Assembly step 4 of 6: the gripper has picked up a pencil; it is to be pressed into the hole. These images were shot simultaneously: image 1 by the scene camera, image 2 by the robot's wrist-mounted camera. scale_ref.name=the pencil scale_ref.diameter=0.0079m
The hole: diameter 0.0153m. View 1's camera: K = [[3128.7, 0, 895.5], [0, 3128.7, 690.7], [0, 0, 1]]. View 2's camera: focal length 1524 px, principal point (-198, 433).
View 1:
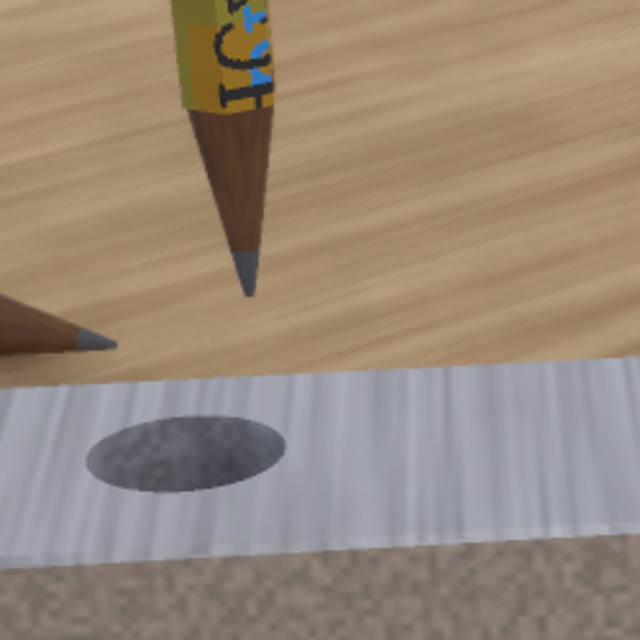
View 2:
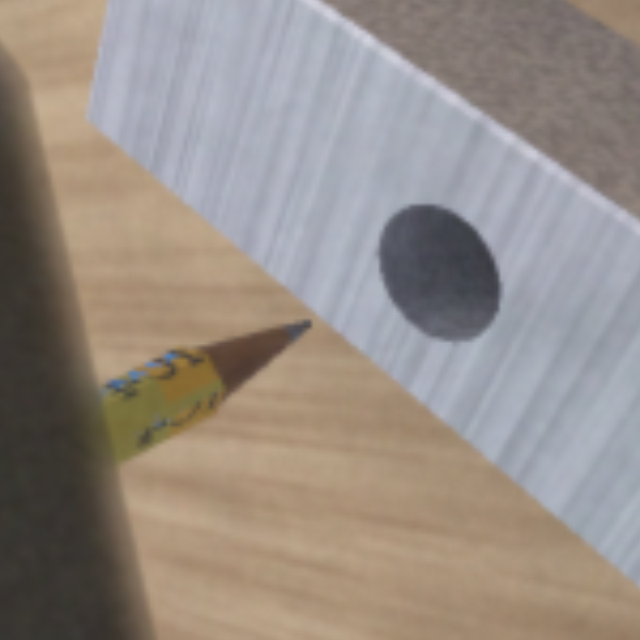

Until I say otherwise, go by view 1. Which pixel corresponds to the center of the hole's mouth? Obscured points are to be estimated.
(186, 452)

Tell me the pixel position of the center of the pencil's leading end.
(249, 295)

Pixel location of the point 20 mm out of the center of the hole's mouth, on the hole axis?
(158, 205)

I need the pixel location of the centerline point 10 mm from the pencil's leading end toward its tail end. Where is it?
(237, 171)

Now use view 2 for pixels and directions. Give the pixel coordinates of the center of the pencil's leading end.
(309, 323)

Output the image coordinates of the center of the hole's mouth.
(437, 274)

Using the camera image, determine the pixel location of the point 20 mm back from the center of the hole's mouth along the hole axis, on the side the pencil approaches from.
(295, 347)

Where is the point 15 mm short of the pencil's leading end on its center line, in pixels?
(203, 377)

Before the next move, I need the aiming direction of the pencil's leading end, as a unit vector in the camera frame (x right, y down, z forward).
[0.85, -0.40, 0.35]

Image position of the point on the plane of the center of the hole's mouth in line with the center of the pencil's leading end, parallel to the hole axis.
(378, 287)

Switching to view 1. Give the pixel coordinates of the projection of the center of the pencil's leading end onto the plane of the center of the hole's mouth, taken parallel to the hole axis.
(262, 417)

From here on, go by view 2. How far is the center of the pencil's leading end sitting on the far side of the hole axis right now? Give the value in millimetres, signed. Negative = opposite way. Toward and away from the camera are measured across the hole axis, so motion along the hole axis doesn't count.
8

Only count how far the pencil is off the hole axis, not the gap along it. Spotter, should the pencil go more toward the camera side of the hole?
Yes

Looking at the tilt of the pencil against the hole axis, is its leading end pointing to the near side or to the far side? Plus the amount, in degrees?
0 deg
